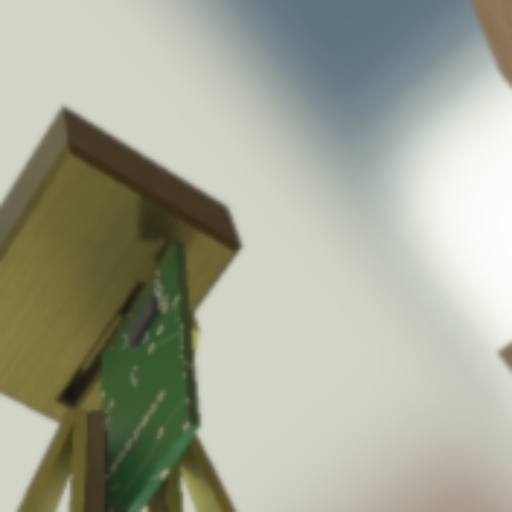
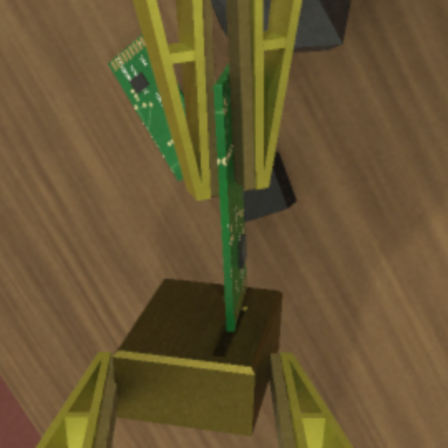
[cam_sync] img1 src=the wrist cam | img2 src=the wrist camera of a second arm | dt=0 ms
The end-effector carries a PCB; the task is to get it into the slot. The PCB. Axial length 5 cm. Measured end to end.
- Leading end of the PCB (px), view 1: (142, 299)
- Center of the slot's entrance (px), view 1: (107, 347)
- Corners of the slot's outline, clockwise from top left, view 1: (140, 284), (155, 293), (75, 407), (60, 399)
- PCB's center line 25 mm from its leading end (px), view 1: (144, 384)
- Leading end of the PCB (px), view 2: (237, 308)
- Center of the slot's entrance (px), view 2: (228, 330)
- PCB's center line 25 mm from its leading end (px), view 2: (232, 200)
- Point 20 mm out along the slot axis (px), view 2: (231, 241)
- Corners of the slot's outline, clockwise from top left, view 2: (232, 307), (244, 308), (224, 355), (211, 354)
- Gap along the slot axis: 0.5 mm
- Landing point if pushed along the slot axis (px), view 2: (237, 310)
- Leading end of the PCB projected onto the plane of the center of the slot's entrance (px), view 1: (141, 298)
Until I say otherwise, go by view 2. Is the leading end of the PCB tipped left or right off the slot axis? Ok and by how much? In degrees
4° right
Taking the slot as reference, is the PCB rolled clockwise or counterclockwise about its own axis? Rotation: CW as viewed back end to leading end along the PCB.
Counterclockwise
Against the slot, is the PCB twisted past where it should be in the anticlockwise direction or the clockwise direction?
anticlockwise
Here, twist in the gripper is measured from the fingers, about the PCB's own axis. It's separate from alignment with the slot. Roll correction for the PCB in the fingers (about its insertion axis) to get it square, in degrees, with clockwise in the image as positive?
-30°
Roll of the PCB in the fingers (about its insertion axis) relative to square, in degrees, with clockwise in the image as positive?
30°
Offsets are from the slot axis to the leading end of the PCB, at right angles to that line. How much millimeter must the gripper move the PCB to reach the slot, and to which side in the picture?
1.7 mm to the left
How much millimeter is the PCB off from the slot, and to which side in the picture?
1.7 mm to the right
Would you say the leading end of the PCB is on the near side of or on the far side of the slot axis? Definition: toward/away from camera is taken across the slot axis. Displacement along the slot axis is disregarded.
Far side
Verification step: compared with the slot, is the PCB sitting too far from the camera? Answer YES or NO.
YES
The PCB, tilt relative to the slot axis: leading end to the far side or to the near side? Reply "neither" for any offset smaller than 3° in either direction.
neither
